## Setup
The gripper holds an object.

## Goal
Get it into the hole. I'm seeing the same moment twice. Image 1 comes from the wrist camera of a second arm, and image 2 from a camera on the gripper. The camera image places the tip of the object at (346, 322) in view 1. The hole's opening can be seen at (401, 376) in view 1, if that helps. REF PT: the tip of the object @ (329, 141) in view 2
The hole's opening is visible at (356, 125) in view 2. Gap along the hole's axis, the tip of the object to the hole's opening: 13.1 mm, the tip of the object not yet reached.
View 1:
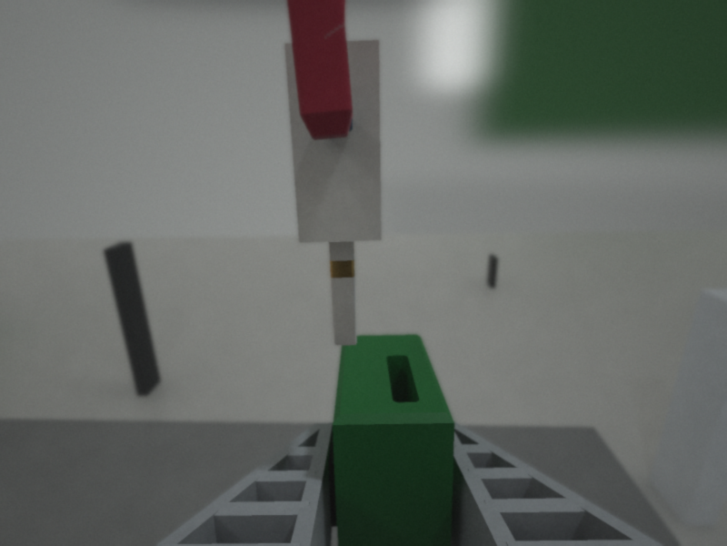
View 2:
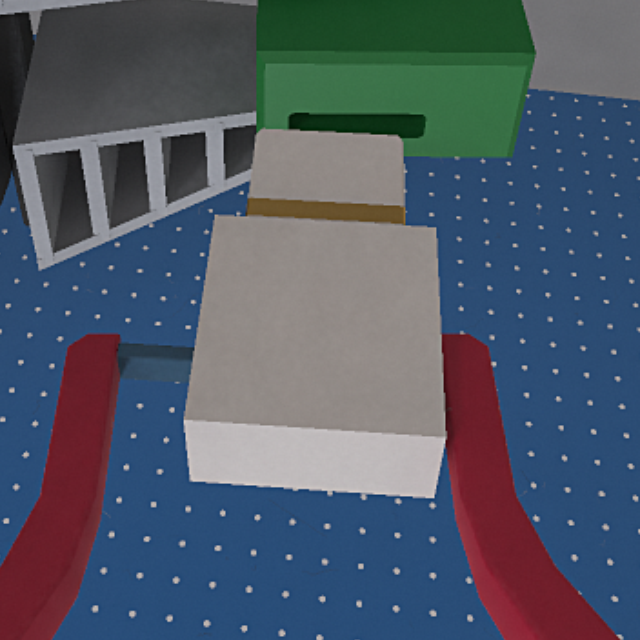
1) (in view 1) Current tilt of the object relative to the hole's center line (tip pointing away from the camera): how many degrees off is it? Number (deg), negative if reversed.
+4.3
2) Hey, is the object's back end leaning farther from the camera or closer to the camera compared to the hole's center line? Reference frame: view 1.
closer
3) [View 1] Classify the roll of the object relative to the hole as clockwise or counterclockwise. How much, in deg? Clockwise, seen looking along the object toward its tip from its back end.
counterclockwise, 0.8°
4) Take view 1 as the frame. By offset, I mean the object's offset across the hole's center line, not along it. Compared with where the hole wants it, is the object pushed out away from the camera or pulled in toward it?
Pulled in
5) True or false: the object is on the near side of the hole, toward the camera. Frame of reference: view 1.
True
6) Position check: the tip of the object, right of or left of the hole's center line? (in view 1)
left
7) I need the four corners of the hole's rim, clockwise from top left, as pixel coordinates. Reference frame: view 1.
(385, 355), (407, 355), (420, 402), (392, 402)
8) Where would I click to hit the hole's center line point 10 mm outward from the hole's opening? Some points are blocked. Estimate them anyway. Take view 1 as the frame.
(400, 328)
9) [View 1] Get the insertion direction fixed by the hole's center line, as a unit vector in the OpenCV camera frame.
[0.03, 0.97, 0.23]
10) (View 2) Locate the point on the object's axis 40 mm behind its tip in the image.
(313, 440)
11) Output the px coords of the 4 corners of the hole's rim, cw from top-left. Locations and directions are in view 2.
(288, 112), (427, 114), (423, 138), (287, 136)
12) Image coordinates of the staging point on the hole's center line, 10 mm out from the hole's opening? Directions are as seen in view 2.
(360, 179)
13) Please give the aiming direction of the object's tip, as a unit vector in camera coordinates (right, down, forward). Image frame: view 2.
[0.07, -0.66, 0.75]
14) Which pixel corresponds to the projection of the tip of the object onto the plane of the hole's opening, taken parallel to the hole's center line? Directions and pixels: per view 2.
(325, 70)
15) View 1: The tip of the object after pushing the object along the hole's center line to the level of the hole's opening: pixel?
(348, 389)
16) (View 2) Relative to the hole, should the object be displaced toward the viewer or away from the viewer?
Away from the viewer
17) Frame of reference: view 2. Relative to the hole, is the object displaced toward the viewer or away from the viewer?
Toward the viewer
